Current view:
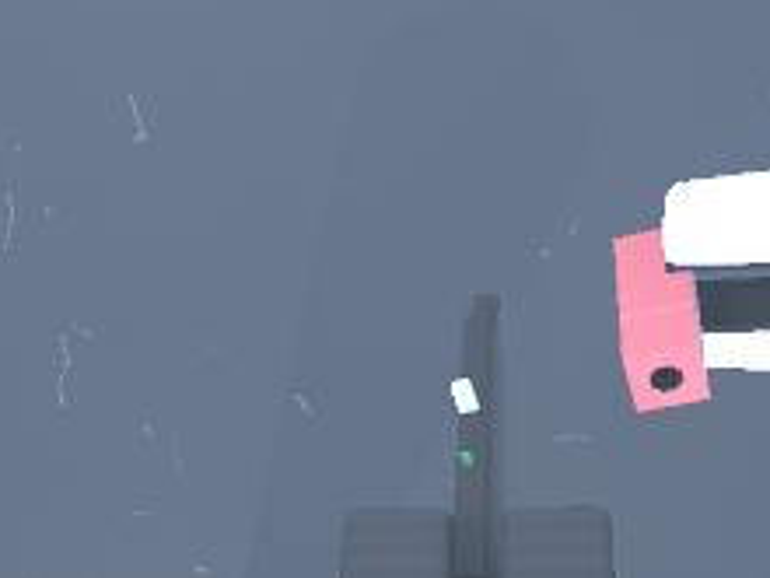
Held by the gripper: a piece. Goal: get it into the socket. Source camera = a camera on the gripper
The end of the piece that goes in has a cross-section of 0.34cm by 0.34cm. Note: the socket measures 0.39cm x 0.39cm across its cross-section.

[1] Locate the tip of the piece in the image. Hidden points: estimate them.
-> (485, 306)
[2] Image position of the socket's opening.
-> (666, 378)
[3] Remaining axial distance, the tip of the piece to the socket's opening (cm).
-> 1.2 cm
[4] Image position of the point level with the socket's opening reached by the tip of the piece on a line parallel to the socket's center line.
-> (487, 240)
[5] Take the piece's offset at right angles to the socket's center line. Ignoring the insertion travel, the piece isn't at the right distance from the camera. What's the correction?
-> Move it farther from the camera.
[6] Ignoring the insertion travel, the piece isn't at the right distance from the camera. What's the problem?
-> It's too close to the camera.
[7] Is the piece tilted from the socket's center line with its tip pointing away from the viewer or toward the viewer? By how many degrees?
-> 0°
